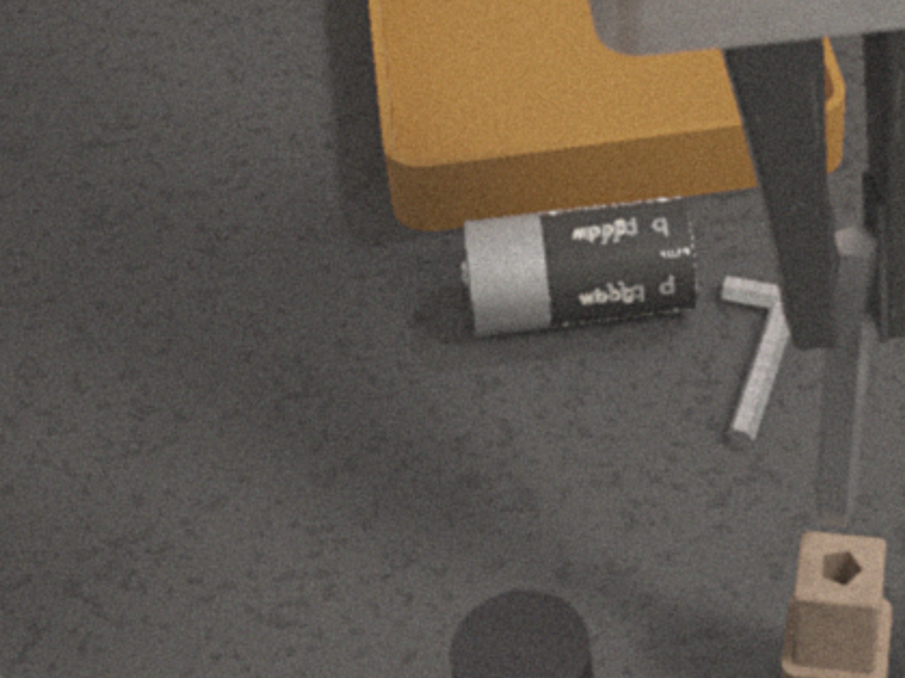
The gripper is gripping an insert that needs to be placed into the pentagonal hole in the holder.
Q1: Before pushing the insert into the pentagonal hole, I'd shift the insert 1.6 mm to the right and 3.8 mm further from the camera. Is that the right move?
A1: No. That move goes the wrong way. Turn the insert 17° clockwise, as seen from its top. Move the insert 1.6 mm to the right and 3.8 mm nearer to the camera. Then slide it straight in.
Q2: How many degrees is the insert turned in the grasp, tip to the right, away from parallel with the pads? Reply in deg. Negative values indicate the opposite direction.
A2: -1
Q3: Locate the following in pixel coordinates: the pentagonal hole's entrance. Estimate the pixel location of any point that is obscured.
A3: (840, 567)
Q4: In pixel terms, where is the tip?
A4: (834, 511)
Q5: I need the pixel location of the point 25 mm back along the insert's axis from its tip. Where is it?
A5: (841, 423)
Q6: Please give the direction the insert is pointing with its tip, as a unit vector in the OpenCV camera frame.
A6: [-0.03, 0.75, 0.66]
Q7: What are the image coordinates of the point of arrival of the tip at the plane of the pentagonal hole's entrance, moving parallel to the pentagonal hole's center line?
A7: (832, 549)
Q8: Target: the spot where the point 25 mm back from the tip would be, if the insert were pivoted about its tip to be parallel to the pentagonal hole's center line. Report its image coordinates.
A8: (838, 419)
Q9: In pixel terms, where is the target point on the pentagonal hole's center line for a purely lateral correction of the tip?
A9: (842, 528)
